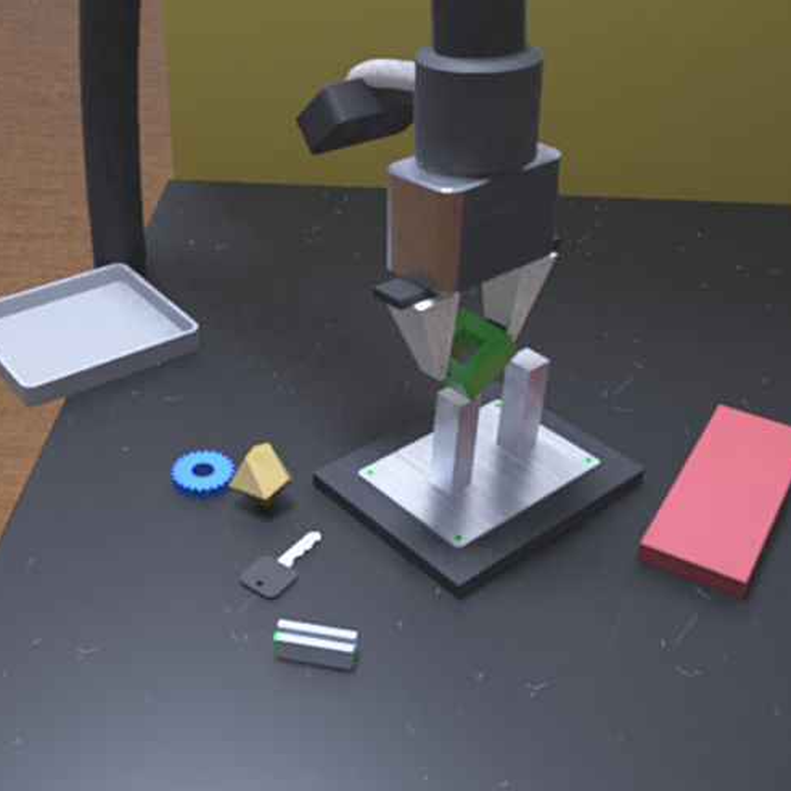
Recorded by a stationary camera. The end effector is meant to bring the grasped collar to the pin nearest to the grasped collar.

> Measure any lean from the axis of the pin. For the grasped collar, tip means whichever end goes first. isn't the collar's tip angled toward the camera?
no
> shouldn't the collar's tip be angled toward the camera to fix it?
yes
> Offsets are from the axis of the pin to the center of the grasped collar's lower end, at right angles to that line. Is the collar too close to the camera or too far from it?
Too far
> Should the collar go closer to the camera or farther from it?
Closer
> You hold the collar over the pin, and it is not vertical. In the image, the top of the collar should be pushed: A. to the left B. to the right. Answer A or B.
B
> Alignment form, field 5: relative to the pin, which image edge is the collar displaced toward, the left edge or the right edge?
Right edge
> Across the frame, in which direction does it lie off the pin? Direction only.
right
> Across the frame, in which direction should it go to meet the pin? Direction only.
left
